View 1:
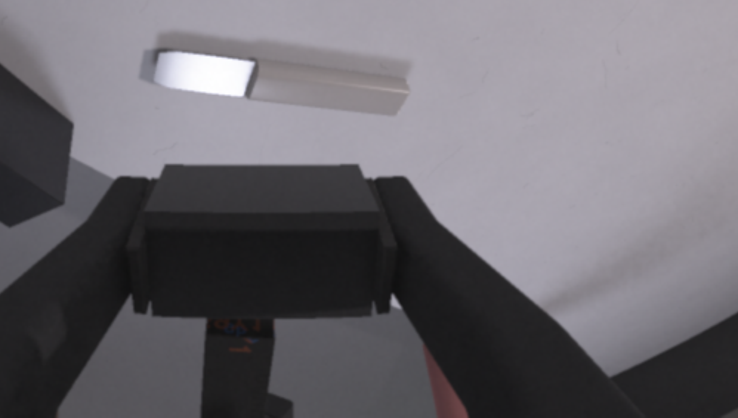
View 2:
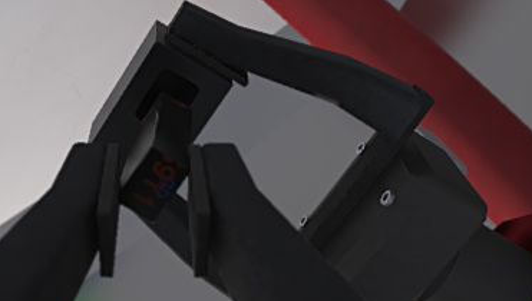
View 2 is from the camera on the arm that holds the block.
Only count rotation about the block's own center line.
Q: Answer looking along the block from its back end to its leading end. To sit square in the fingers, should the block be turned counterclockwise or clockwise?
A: Counterclockwise
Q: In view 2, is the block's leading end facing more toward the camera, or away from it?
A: Away
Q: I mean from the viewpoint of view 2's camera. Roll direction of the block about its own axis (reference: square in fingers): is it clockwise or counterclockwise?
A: Clockwise
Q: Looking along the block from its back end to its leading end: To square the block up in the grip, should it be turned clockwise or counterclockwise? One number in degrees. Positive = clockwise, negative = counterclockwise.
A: -32
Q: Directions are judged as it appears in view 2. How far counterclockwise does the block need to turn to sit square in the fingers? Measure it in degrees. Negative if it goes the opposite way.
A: 32
